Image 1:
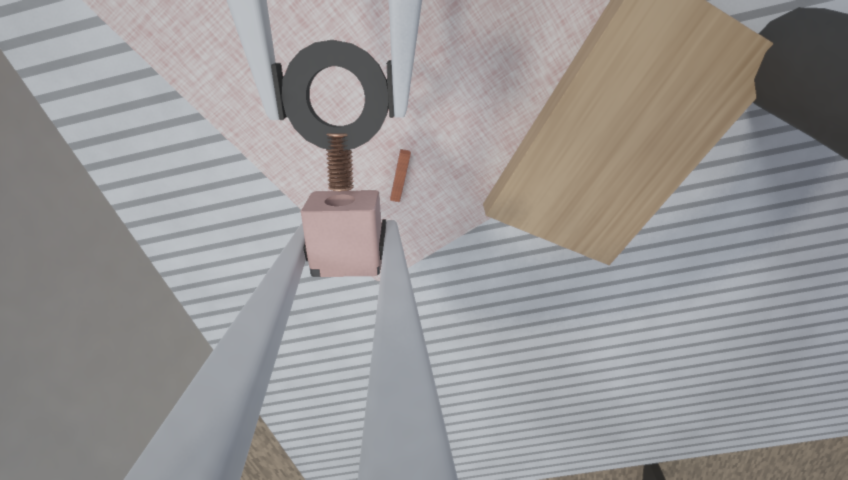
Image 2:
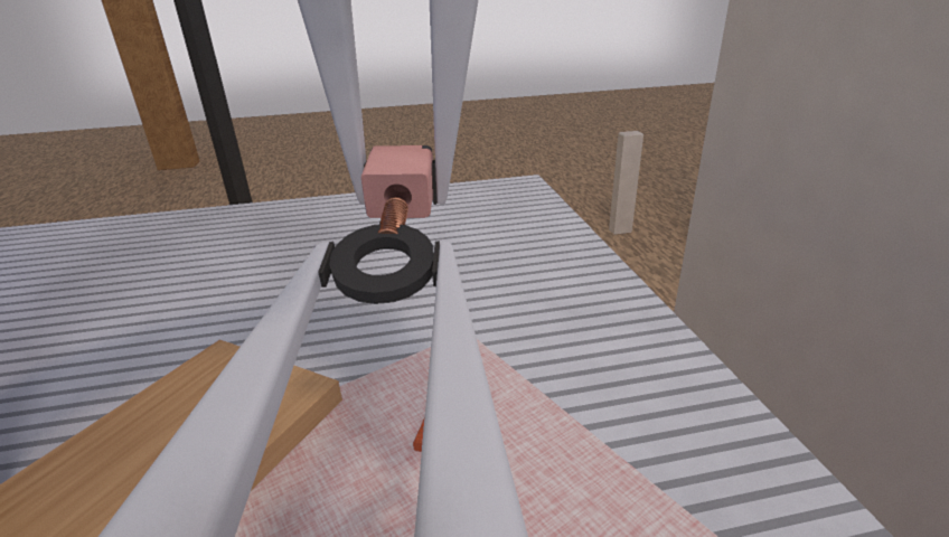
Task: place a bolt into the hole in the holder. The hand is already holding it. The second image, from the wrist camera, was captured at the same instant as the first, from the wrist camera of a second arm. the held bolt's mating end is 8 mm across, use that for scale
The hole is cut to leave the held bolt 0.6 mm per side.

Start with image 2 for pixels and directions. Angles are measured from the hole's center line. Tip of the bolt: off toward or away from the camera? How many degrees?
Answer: Toward, 7.1°
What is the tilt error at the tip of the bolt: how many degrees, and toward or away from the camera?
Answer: 7.1° toward the camera
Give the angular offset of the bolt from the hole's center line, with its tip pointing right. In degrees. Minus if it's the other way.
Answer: 0.1
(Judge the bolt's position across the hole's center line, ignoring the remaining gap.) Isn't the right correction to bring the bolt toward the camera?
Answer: Yes
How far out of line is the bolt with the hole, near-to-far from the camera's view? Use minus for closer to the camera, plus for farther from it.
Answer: +2.3 mm
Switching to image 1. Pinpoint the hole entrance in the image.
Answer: (339, 200)
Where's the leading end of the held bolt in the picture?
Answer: (341, 188)
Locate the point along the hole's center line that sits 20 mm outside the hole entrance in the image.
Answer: (332, 134)
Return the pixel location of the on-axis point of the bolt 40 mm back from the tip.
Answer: (334, 44)
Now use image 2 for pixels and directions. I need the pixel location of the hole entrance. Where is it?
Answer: (397, 196)
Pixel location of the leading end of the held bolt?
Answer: (396, 207)
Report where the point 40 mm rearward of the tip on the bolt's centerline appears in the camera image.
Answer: (375, 295)
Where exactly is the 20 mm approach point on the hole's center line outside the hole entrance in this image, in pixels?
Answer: (390, 228)
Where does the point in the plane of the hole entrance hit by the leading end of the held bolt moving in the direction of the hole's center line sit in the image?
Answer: (397, 202)
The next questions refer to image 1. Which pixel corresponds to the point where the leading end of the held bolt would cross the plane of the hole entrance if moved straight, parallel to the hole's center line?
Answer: (342, 197)
